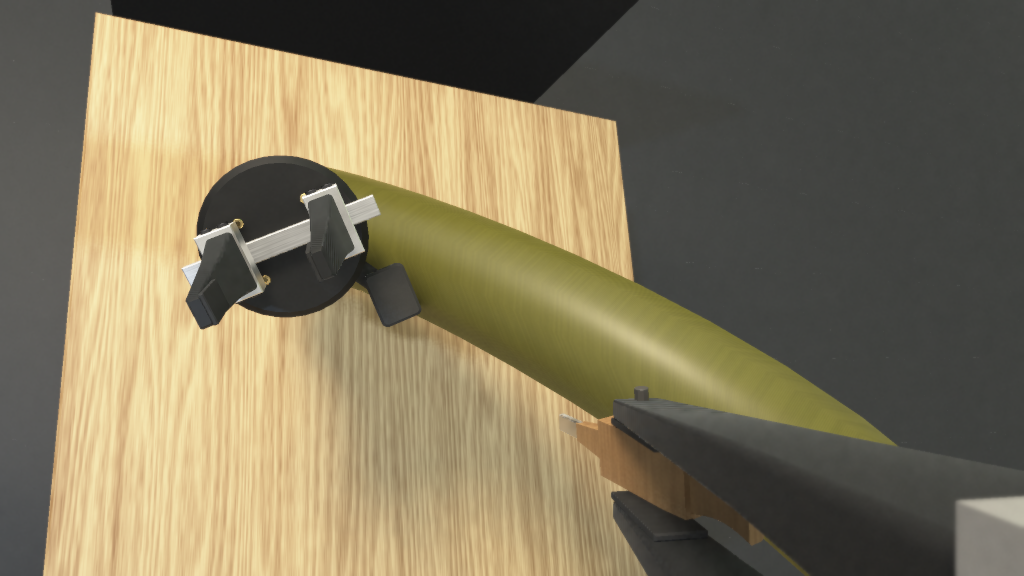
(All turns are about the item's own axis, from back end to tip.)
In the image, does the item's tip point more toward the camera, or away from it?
Away
